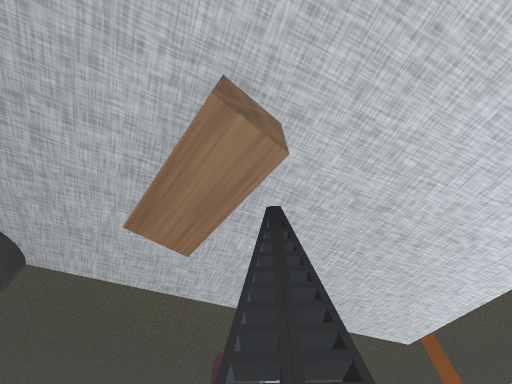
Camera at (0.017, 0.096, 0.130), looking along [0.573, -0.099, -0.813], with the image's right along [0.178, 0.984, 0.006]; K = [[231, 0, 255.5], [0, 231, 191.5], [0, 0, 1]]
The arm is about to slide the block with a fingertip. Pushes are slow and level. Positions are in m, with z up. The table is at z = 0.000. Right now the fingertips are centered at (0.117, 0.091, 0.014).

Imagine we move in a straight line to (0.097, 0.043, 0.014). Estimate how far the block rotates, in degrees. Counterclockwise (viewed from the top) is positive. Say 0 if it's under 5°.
-28

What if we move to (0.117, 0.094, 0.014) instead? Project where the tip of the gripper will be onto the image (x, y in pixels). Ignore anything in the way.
(277, 210)

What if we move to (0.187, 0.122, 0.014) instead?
(323, 270)

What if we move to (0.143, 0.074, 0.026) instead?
(255, 255)
